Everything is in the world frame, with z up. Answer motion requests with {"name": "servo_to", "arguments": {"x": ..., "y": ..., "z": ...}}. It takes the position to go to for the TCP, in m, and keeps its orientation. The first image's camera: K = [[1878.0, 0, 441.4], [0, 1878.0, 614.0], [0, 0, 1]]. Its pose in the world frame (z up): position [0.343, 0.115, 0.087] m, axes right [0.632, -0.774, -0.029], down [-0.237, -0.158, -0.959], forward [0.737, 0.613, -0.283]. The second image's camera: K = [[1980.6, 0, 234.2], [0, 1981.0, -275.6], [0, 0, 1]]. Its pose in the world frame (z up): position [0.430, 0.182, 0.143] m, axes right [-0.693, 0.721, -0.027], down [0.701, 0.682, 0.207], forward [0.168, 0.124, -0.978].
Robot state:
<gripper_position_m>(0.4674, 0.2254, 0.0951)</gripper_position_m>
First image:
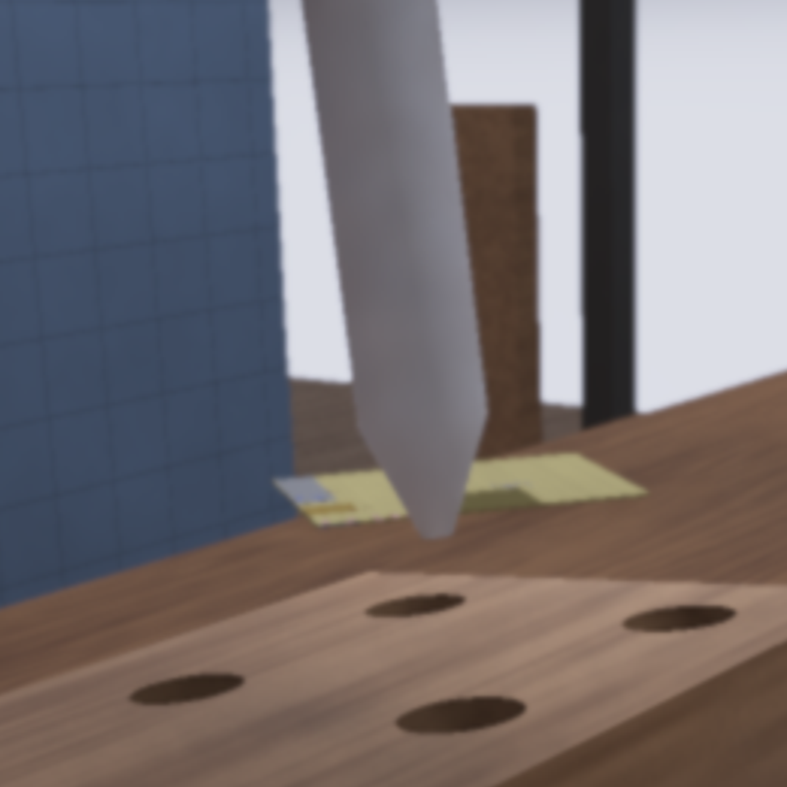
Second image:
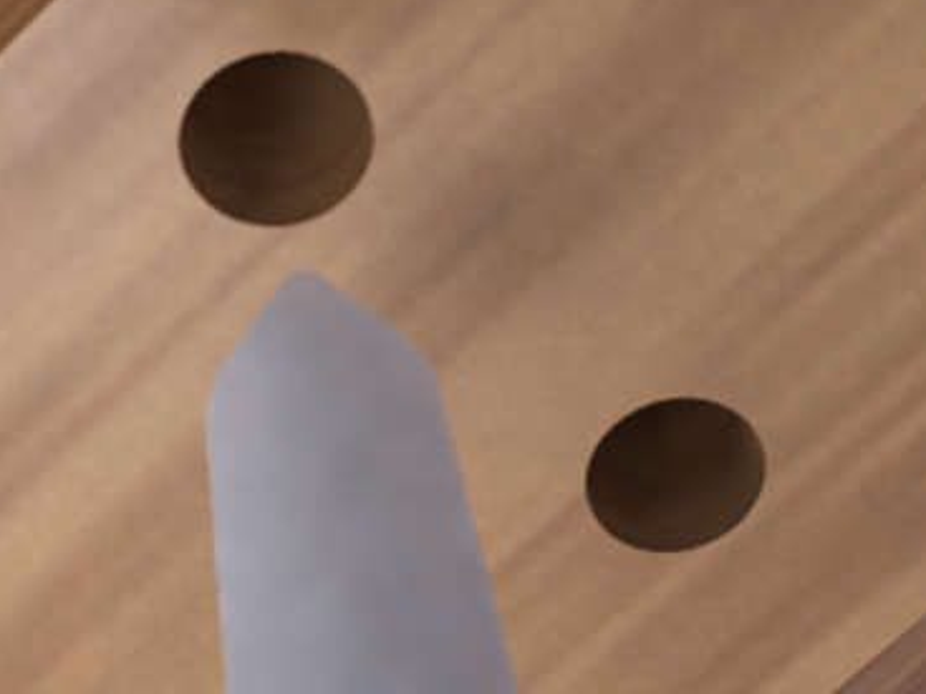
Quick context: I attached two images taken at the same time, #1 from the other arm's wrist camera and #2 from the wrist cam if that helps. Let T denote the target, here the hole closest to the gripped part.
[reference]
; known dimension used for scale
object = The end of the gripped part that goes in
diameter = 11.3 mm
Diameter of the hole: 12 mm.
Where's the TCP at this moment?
(0.4674, 0.2254, 0.0951)
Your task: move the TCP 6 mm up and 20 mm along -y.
{"name": "servo_to", "arguments": {"x": 0.4674, "y": 0.2054, "z": 0.1011}}
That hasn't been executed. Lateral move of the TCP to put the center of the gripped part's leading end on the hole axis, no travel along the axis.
{"name": "servo_to", "arguments": {"x": 0.4675, "y": 0.2254, "z": 0.0951}}
